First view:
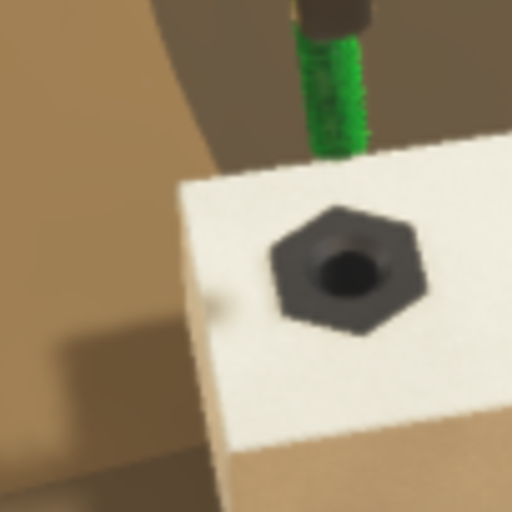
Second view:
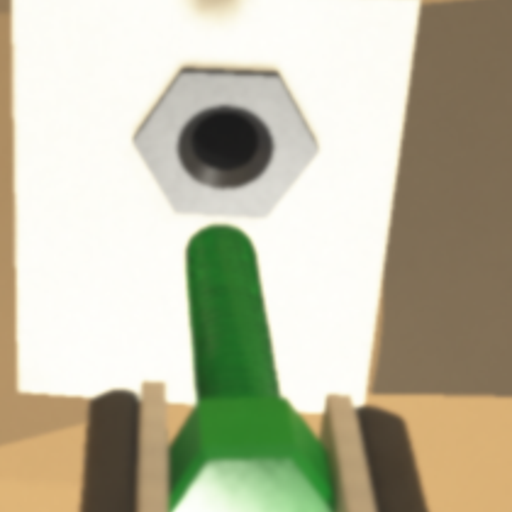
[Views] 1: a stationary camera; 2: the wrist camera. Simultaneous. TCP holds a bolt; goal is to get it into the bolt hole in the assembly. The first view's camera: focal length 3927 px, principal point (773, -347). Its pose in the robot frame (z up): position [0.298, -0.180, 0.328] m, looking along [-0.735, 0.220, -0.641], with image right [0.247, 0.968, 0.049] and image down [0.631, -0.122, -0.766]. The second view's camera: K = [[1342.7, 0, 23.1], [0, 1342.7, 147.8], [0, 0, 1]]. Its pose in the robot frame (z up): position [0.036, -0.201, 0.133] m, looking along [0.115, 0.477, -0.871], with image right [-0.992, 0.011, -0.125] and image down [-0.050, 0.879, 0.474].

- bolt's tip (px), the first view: (339, 142)
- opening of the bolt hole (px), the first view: (348, 266)
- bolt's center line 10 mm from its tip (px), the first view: (330, 69)
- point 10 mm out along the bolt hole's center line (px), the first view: (346, 199)
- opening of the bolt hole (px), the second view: (225, 148)
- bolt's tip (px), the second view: (219, 253)
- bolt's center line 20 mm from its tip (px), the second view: (237, 400)
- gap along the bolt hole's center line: 0.019 m
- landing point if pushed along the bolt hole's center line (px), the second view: (219, 141)
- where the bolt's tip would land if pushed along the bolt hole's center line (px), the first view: (343, 271)

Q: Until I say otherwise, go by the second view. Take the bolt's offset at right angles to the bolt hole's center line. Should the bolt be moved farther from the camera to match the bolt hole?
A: Yes

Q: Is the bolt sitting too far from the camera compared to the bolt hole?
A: No

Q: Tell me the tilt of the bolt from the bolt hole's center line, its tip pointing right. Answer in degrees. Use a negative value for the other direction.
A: -3

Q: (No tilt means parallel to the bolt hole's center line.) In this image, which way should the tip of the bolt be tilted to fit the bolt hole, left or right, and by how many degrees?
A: Right, 3 degrees

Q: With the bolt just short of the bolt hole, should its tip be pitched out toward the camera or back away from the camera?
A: Out toward the camera
